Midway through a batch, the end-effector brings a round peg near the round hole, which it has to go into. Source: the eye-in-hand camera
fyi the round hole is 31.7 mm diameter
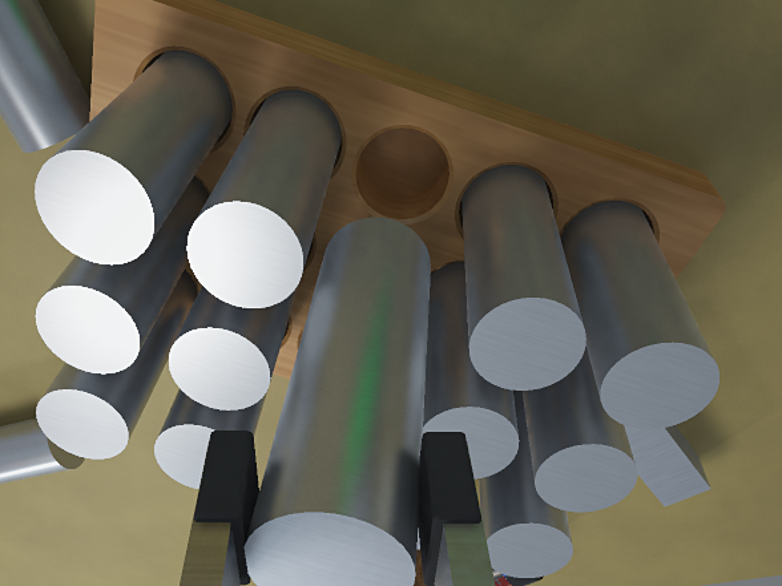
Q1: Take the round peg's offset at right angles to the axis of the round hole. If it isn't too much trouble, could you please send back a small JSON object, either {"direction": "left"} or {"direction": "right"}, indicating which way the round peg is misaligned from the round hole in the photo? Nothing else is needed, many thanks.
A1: {"direction": "left"}
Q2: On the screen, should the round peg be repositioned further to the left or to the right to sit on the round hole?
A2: It should be repositioned further to the right.
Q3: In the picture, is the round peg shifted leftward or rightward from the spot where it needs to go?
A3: It's shifted leftward.
